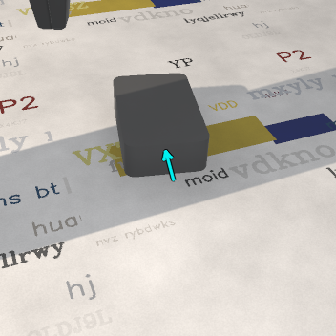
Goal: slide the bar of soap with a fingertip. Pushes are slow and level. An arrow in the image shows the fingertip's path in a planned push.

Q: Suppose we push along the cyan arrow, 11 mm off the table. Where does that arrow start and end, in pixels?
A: From (173, 179) to (165, 151)

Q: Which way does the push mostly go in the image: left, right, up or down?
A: up

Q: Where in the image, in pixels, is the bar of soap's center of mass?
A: (157, 120)

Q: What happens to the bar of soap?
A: It slides along with almost no turn.
